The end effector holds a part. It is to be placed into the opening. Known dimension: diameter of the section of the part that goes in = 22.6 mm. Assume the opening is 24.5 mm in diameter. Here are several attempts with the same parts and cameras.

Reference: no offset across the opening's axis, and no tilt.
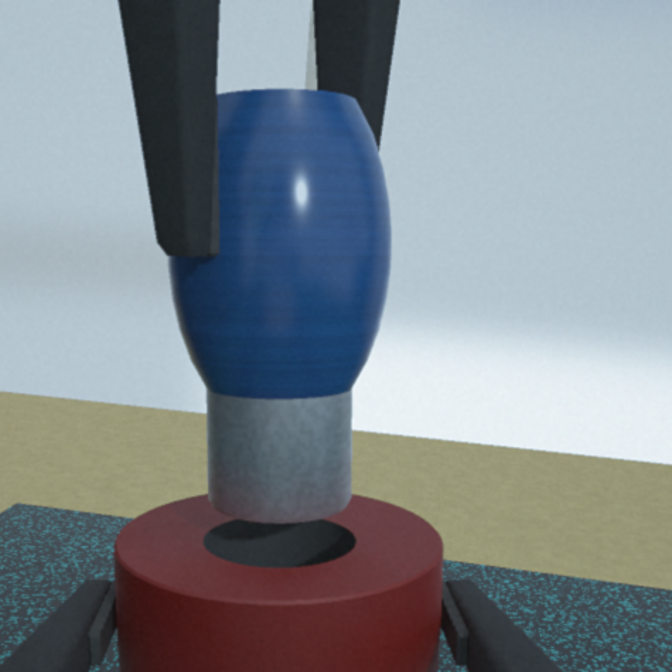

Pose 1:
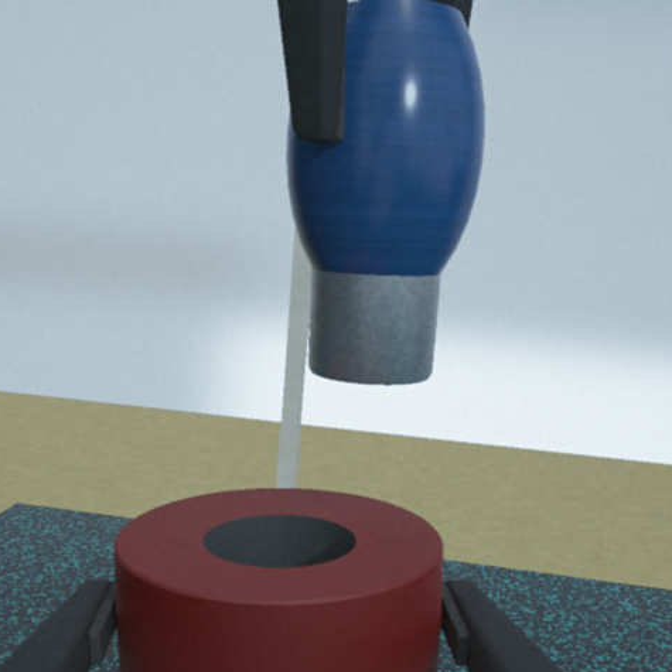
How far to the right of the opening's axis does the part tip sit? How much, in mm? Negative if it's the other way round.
14.9

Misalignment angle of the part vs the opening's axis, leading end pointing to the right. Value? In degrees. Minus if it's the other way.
-2

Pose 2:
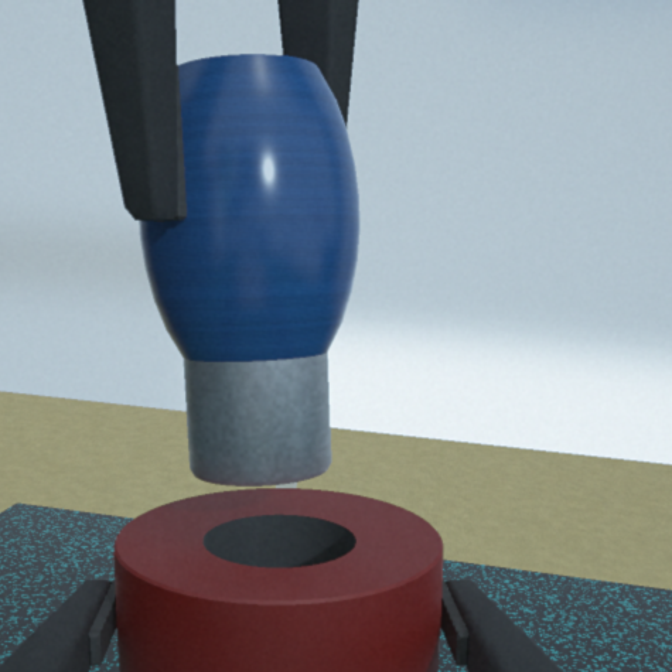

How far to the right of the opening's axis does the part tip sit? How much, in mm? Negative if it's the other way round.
-2.9

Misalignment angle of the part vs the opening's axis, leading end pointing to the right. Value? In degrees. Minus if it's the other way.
2

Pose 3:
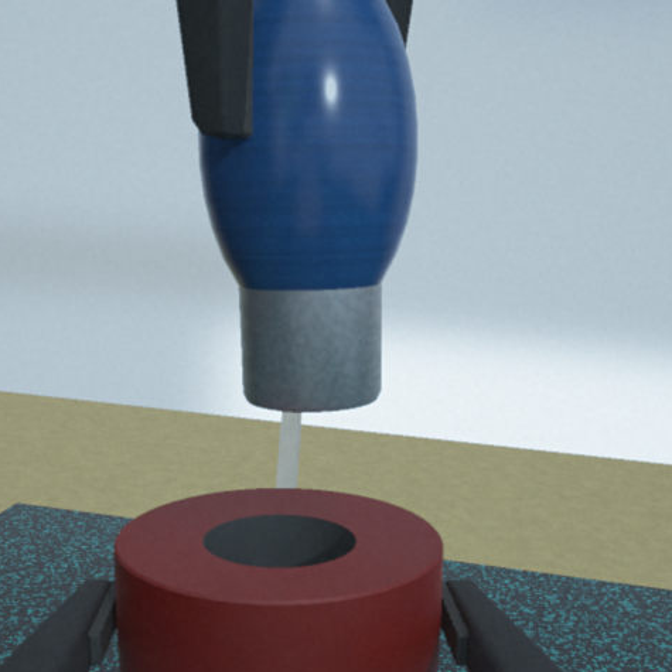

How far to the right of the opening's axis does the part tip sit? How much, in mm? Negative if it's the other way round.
5.2

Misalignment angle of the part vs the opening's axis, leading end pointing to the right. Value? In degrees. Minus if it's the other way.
1

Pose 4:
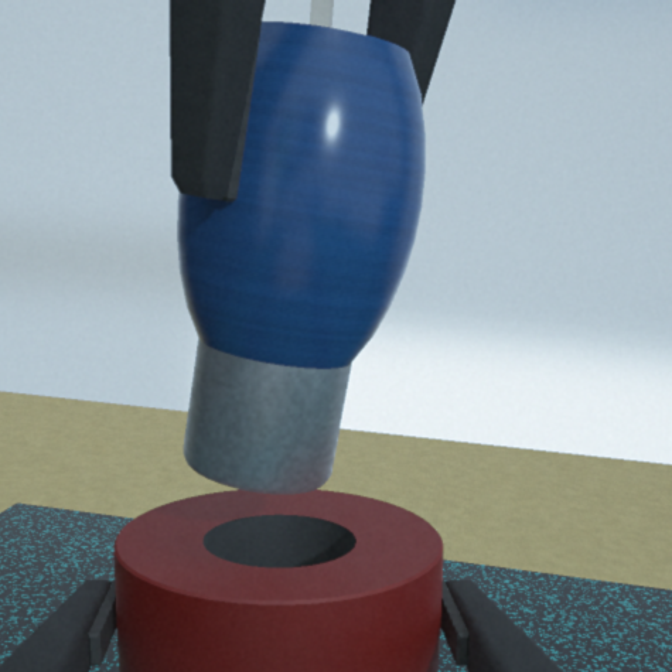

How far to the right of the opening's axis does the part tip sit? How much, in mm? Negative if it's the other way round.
-3.5

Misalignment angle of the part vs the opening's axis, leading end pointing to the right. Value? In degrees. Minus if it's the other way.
-9

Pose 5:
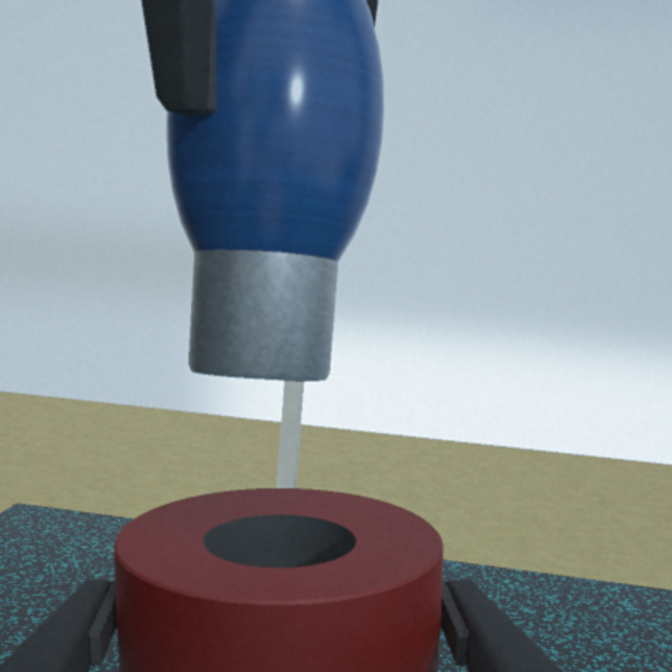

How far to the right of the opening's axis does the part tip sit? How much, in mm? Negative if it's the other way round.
-3.2

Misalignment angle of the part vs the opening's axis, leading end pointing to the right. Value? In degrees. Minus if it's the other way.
-4

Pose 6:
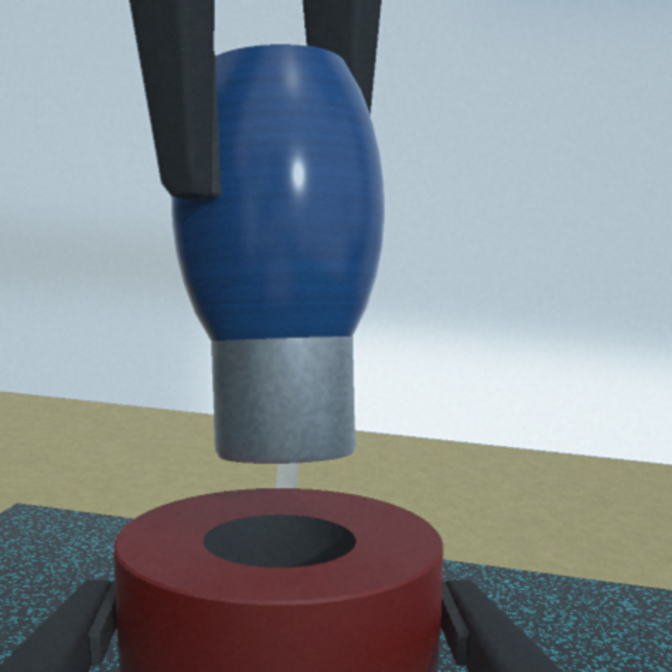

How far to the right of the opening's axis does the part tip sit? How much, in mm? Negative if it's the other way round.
1.0

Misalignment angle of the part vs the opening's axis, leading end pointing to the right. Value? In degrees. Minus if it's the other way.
2

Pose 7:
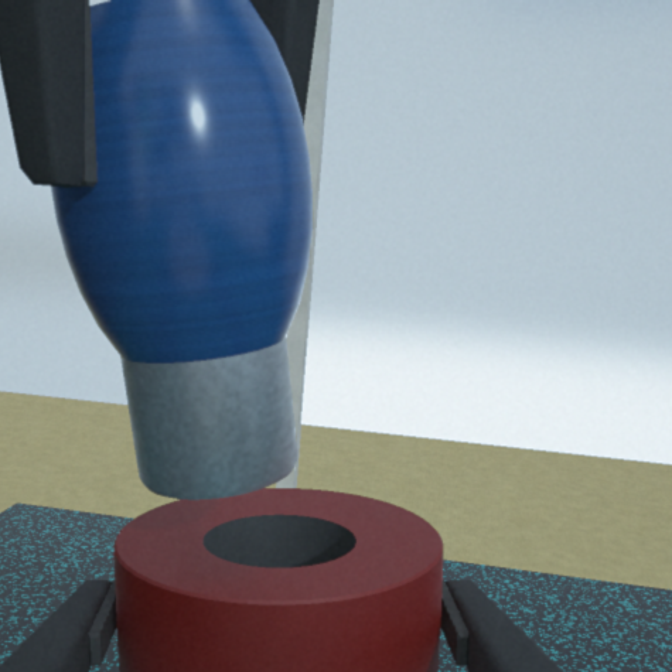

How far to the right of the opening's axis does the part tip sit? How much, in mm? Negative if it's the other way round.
-8.9

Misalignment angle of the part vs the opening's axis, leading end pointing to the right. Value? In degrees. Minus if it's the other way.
6
